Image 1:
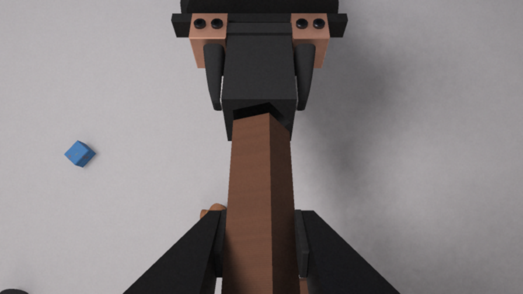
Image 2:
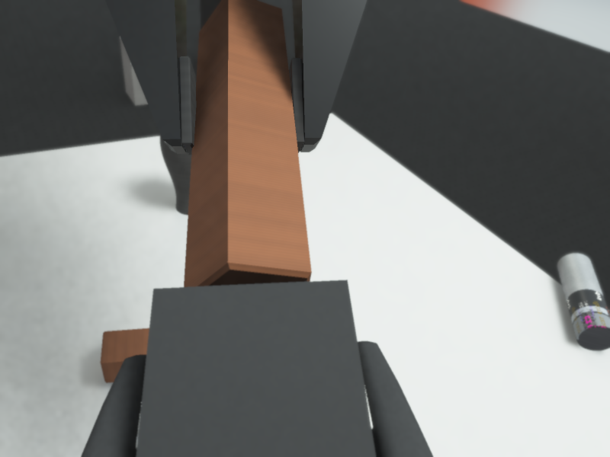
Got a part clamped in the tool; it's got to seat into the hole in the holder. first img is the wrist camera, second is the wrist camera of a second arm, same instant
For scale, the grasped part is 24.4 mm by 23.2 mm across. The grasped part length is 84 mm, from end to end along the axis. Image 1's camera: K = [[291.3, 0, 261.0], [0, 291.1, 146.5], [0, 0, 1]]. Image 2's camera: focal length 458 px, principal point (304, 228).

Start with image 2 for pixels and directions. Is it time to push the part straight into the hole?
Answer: Yes. It's lined up and straight, so push it straight in.
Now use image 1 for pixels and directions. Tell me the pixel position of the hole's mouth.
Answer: (259, 122)
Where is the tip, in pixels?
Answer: (259, 130)
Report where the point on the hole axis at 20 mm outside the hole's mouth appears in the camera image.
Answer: (259, 161)
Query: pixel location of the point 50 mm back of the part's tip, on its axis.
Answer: (258, 251)
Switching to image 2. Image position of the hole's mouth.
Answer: (253, 320)
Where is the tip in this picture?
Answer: (253, 297)
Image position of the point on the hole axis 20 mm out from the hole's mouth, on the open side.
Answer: (251, 228)
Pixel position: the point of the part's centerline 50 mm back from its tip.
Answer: (247, 113)
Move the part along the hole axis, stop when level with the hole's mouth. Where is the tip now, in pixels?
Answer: (253, 320)
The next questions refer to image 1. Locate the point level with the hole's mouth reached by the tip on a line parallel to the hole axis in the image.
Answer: (259, 122)
